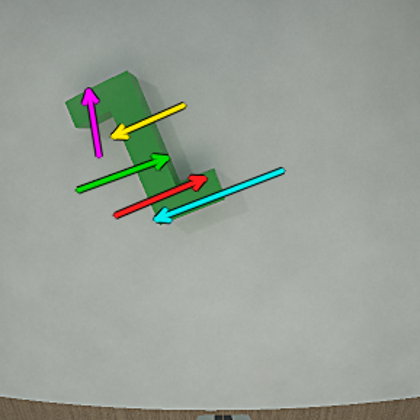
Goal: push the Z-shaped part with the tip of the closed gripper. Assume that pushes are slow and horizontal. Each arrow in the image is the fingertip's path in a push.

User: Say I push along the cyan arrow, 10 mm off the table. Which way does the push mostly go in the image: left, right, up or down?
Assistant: left

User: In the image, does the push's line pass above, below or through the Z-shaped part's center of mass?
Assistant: Below it

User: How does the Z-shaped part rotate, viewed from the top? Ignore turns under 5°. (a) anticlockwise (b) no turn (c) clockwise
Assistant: c
